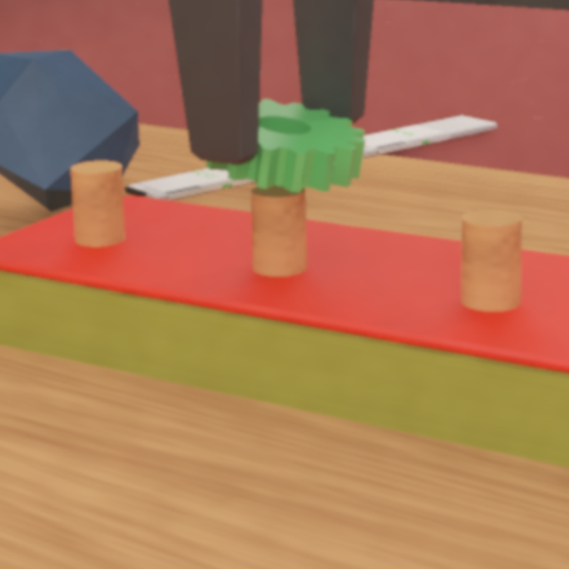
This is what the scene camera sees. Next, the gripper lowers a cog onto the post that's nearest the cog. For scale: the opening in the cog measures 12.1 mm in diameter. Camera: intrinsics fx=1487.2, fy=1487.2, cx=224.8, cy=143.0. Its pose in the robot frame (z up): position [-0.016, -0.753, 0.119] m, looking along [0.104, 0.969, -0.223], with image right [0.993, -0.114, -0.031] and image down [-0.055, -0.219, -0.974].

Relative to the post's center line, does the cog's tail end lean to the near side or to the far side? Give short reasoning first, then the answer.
Bottom at (278, 162)
10 mm back along its center line: (284, 118)
If it were straight, that would be at (276, 117)
The difference has a component of 0.9 px to the near side
At about 0.96 px/mm, that's 0.9 / 0.96 = 0.9 mm
Its tail end leans asin(0.9 / 10) = 5° that way, so its bottom points to the far side
Answer: near side

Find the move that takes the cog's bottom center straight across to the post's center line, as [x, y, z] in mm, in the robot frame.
[-0.6, -3.3, 0.0]

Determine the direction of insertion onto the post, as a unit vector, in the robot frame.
[0.00, 0.00, -1.00]

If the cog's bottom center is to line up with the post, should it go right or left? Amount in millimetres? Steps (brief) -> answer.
Bottom at (278, 162), post at (278, 190)
Gap along the axis ≈ 5.5 mm
Pushed straight on, it lands at (278, 186)
Its miss has a component of 0.5 px right
Scale that way ≈ 4.61 px/mm
Offset = 0.5 / 4.61 = 0.1 mm
Answer: left, 0.1 mm

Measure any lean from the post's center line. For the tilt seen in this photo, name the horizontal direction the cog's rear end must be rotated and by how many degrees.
Left, 9°

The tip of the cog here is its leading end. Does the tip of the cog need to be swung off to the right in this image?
Yes.

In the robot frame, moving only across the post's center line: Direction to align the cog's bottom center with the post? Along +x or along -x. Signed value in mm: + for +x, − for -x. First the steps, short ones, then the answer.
Move right ≈ -0.1 mm, along [0.99, -0.14, 0.00]
Move to the far side ≈ -3.3 mm, along [0.14, 0.99, 0.00]
x: -0.1 × 0.99 + -3.3 × 0.14 = -0.6 mm
Answer: -0.6
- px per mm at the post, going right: 4.6
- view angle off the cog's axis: 71 degrees
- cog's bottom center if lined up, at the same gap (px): (277, 165)
